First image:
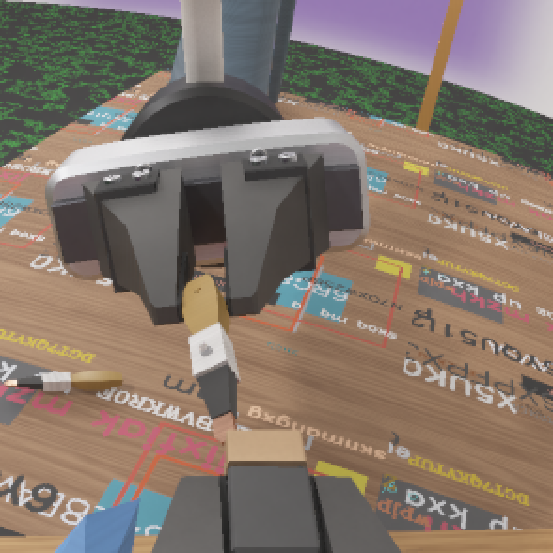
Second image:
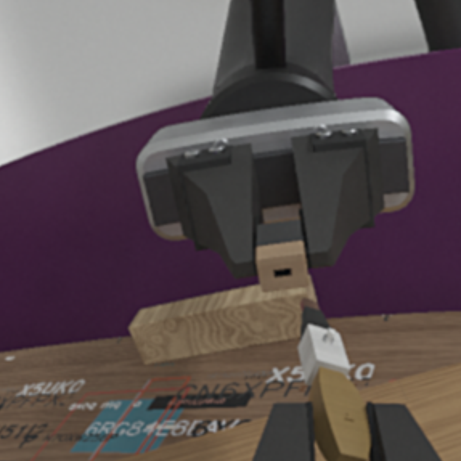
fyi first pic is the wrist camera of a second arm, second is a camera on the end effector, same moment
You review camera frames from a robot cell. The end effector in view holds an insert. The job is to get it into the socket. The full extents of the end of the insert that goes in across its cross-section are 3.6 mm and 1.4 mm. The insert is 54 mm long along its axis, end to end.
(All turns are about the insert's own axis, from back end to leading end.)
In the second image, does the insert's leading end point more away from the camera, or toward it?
Away
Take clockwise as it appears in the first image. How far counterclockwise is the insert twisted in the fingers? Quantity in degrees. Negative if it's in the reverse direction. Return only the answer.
20
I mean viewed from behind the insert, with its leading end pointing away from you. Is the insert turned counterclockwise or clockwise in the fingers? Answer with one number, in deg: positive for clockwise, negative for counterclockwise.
20
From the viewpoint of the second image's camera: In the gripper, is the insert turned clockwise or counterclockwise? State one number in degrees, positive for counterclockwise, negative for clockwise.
-20
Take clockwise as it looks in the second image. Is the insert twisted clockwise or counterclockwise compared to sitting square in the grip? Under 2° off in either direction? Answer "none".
Clockwise
